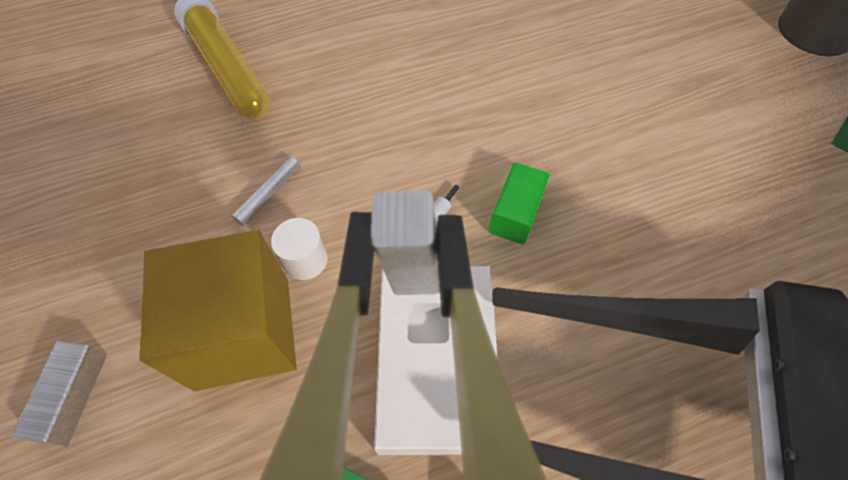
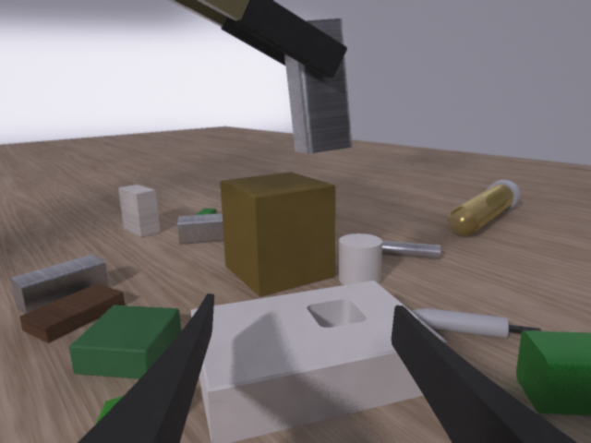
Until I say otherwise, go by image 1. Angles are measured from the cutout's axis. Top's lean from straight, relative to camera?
4° toward the camera.
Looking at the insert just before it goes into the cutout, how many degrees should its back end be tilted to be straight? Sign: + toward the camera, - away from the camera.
-4°
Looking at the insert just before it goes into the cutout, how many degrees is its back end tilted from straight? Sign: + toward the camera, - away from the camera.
+4°
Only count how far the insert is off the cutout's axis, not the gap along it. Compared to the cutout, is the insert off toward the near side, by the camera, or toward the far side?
Toward the near side, 3.9 mm.
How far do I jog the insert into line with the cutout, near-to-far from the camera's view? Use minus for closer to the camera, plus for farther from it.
+3.9 mm
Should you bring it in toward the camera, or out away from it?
Out away from it
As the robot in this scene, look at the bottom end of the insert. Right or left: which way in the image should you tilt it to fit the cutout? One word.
left
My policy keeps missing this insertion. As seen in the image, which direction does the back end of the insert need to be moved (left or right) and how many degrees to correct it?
Right, 4 degrees
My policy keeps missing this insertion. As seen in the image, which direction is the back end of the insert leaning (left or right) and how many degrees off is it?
Left, 4 degrees
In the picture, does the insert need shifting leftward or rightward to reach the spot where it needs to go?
It needs shifting rightward.
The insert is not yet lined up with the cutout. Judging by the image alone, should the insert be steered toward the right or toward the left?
Toward the right
